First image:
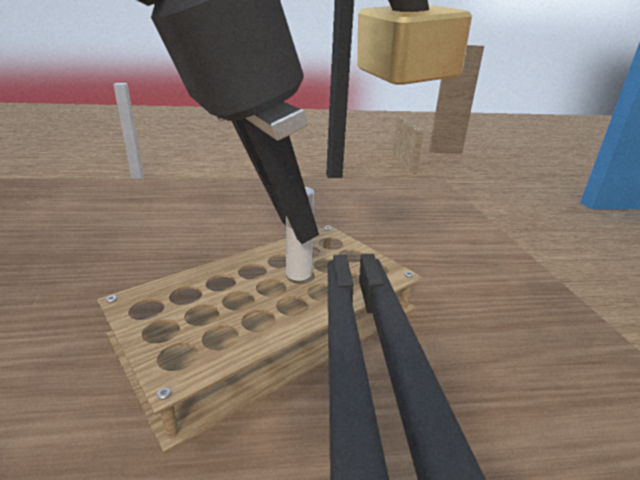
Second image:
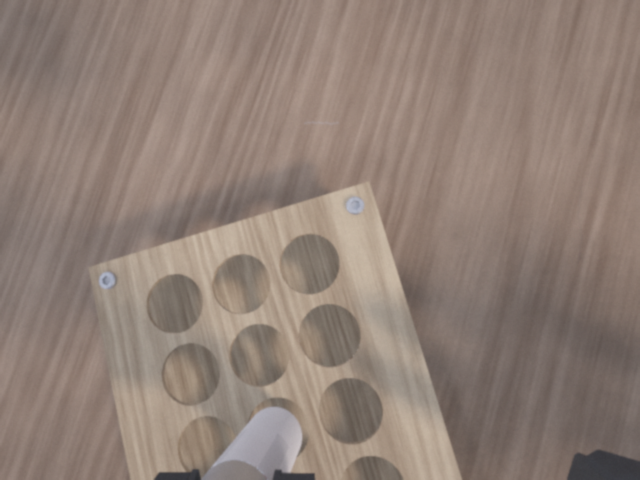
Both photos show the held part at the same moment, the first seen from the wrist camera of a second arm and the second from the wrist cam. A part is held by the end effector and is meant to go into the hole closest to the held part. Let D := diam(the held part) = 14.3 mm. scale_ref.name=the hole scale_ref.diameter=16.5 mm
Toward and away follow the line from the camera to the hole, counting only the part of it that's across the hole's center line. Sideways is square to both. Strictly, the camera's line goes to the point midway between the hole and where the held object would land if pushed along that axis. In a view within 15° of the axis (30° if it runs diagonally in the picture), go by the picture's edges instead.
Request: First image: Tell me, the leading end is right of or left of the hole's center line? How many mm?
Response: Left, 1.1 mm
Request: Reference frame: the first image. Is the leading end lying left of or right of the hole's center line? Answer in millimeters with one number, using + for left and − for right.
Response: 1.1
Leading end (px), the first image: (298, 273)
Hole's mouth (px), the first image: (300, 275)
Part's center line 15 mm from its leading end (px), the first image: (299, 250)
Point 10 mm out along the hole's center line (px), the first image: (300, 260)
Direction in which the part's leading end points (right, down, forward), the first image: [-0.04, 0.88, 0.46]
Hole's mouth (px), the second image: (278, 430)
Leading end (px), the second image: (274, 435)
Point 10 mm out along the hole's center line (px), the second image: (268, 445)
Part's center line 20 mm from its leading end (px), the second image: (252, 471)
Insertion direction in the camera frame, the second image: [0.11, 0.11, 0.99]
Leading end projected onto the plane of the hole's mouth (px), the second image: (275, 433)
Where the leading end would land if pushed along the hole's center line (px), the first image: (298, 275)
